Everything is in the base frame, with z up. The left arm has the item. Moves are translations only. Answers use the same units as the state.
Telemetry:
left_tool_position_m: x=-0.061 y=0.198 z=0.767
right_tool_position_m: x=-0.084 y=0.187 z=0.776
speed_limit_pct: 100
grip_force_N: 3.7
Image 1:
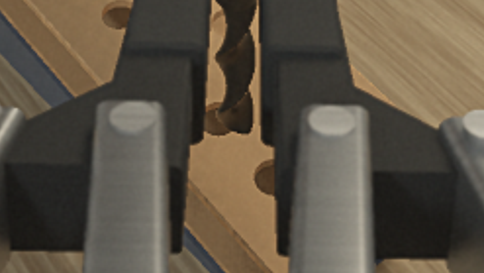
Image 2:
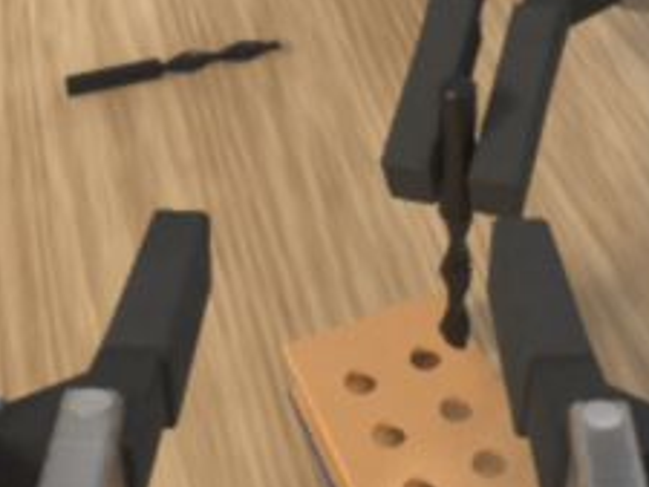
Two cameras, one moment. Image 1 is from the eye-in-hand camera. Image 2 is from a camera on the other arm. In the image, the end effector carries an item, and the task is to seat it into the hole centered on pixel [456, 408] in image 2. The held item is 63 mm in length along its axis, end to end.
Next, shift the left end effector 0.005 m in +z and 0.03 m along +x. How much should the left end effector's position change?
x=0.030 y=0.000 z=0.005
